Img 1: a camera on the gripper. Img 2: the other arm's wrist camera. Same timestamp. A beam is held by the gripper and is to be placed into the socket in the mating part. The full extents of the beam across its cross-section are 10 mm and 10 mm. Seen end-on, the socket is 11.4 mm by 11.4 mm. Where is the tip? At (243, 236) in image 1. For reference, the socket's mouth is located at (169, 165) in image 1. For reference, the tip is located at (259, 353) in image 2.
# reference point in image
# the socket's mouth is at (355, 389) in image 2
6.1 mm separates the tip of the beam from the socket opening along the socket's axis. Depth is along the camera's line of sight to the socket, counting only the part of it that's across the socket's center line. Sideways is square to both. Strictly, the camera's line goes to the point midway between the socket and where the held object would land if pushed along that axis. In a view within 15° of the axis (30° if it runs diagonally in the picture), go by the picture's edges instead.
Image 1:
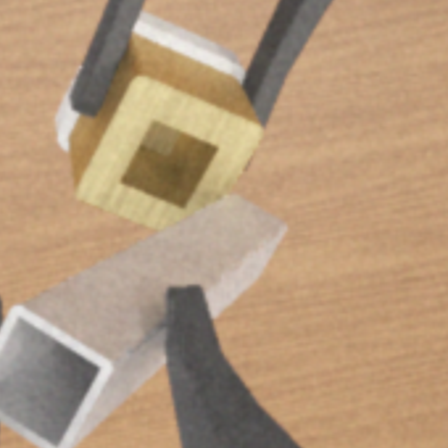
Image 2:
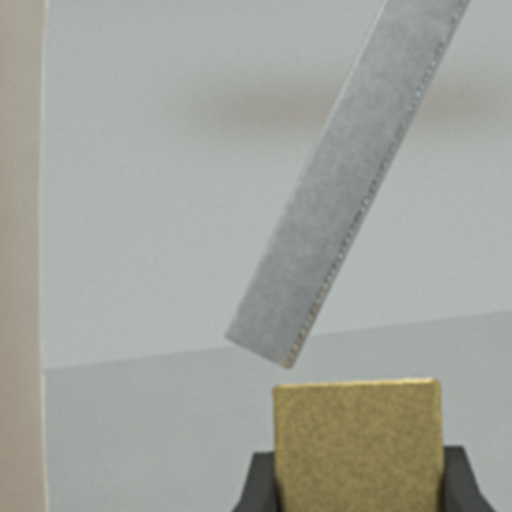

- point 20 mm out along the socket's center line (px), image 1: (188, 226)
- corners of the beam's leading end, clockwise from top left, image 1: (231, 191), (289, 224), (256, 281), (199, 247)
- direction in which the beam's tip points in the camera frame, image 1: [0.34, -0.18, 0.92]
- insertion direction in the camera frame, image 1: [-0.05, -0.50, 0.86]
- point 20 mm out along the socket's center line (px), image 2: (350, 248)
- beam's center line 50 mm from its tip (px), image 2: (414, 29)
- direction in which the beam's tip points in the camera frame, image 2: [-0.44, 0.89, 0.12]
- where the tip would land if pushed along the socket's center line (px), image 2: (260, 395)
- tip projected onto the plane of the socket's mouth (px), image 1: (236, 218)
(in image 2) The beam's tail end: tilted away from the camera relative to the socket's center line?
no
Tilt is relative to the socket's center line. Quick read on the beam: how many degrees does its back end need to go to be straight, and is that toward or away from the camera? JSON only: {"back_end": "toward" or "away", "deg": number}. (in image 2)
{"back_end": "away", "deg": 9.5}
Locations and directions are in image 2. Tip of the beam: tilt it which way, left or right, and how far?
28.1° to the right
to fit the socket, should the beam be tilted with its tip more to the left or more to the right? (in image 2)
right
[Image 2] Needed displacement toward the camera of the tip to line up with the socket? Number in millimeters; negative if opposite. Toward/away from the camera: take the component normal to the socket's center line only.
4.4
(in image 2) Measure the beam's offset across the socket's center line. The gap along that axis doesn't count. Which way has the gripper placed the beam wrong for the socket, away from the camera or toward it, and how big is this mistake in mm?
Away from the camera, 4.4 mm.
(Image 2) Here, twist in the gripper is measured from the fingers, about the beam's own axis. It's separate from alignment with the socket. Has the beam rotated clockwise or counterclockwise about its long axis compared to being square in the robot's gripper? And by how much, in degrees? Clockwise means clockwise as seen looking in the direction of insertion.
clockwise, 30.2°
